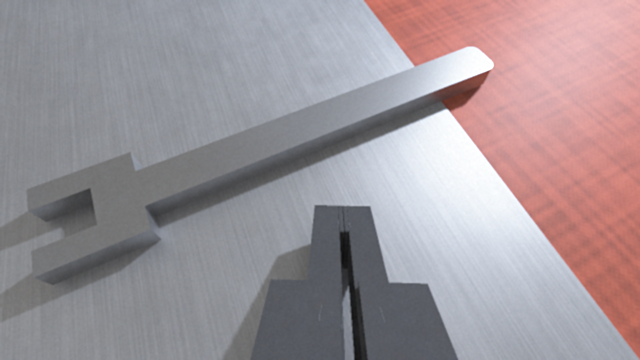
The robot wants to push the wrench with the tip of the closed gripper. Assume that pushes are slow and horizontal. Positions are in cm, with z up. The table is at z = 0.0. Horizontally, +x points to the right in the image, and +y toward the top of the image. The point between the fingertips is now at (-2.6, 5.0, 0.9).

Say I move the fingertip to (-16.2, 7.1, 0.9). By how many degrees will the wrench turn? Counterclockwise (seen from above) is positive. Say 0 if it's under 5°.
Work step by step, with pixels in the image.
The push goes from (341, 222) to (72, 184).
In the image, it goes mostly left.
The center of mass is at (271, 145).
The push's line passes below the center of mass.
Pushing left, below the center of mass, turns it clockwise.
Answer: -18

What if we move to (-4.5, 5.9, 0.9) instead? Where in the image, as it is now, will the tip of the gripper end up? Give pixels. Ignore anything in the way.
(301, 205)
